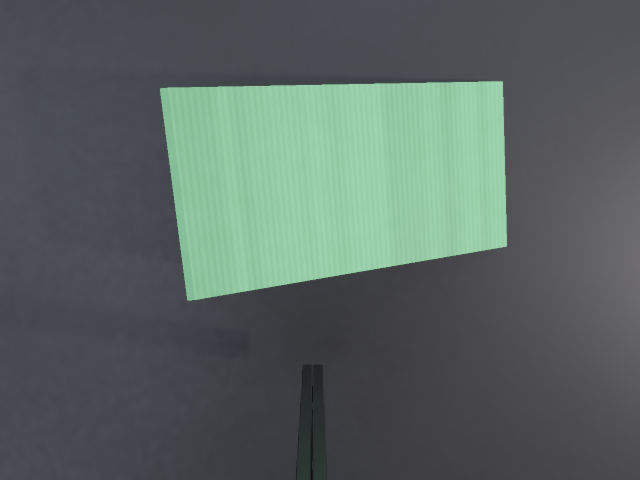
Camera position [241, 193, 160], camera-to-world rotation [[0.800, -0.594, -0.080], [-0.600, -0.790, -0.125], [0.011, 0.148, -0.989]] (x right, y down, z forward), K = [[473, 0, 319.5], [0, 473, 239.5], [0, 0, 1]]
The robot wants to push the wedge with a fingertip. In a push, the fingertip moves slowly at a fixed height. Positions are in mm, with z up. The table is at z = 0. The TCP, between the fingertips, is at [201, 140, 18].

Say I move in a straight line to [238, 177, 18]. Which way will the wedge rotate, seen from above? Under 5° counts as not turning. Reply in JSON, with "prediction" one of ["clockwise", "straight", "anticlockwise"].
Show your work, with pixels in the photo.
The push goes from [312, 378] to [338, 217].
In the photo, it goes mostly up.
The center of mass is at [312, 183].
The push's line passes right of the center of mass.
Pushing up, right of the center of mass, turns it counterclockwise.
Answer: {"prediction": "anticlockwise"}
